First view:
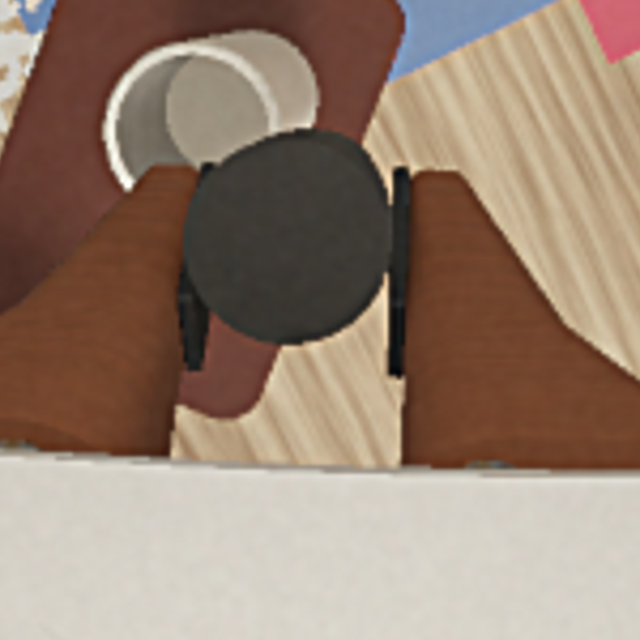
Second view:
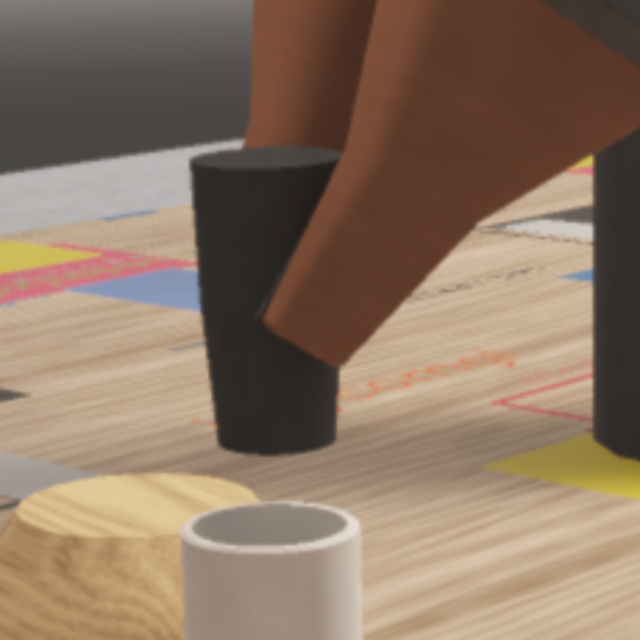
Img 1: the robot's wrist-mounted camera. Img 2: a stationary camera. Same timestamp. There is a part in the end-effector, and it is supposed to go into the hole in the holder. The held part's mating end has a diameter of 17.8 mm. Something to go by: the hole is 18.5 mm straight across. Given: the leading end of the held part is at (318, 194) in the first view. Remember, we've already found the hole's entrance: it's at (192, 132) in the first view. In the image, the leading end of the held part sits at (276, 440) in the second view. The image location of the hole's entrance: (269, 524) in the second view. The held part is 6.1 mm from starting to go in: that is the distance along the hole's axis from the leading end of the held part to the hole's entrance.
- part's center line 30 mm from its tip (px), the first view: (292, 234)
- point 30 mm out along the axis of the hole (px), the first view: (145, 159)
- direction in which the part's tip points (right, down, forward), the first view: [0.11, -0.09, 0.99]
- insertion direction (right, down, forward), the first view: [0.09, -0.10, 0.99]
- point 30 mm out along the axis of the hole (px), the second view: (261, 274)
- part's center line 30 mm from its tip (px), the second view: (268, 201)
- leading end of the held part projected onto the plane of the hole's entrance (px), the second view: (278, 488)
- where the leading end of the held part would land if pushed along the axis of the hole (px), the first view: (322, 187)
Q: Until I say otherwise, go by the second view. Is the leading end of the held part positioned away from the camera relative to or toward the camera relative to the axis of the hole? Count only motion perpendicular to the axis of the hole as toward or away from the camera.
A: away
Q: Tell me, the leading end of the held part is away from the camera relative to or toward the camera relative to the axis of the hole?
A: away
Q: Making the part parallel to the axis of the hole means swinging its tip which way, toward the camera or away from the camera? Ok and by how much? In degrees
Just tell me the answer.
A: toward, 1 degree
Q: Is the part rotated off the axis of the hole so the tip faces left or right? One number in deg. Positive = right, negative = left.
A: 0
